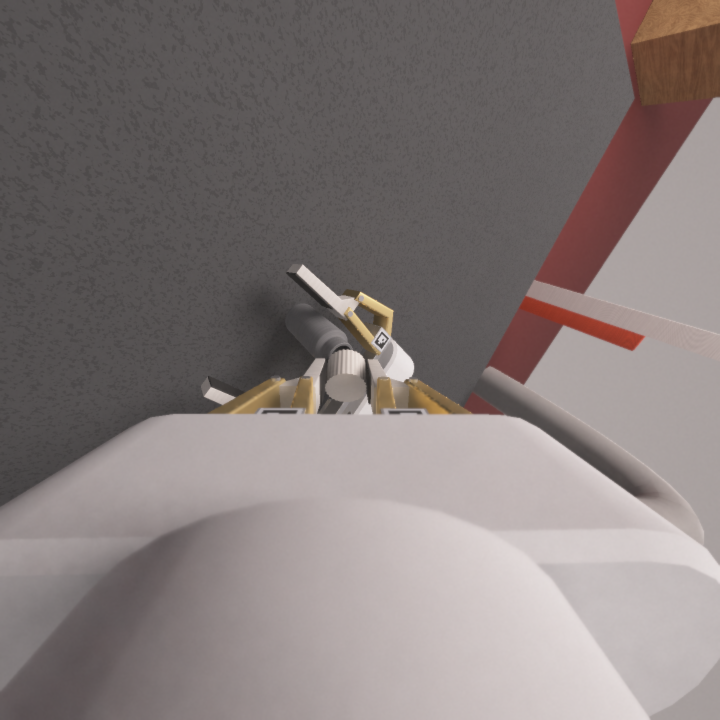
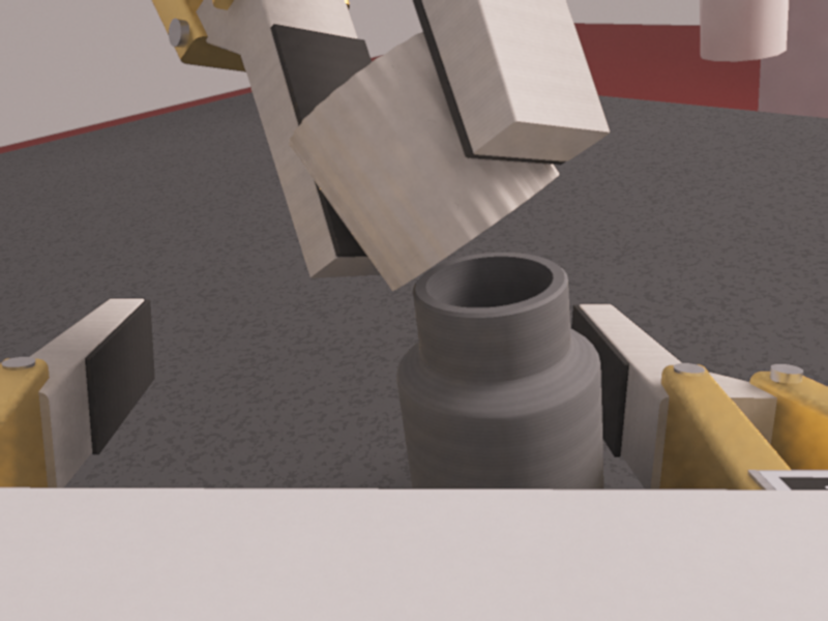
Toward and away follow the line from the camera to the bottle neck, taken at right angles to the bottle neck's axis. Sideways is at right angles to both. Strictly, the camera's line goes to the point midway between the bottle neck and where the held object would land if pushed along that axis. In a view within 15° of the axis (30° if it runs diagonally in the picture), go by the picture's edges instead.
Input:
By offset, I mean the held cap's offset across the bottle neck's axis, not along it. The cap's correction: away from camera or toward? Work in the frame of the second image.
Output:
Away from the camera.
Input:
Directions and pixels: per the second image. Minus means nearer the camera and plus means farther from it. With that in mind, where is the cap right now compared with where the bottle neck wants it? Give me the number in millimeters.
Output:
-1.8 mm
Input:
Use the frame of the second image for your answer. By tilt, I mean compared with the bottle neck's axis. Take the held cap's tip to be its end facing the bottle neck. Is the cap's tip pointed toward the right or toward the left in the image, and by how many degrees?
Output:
Toward the right, 30°
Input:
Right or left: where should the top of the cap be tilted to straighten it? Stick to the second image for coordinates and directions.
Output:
right
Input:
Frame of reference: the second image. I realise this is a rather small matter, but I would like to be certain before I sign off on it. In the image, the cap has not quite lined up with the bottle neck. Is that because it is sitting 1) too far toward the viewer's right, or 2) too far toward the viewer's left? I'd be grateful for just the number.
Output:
2
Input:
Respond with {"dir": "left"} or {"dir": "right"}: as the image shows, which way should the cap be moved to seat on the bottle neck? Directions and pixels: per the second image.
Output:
{"dir": "right"}
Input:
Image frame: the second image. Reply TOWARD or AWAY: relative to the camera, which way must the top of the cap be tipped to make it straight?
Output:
TOWARD
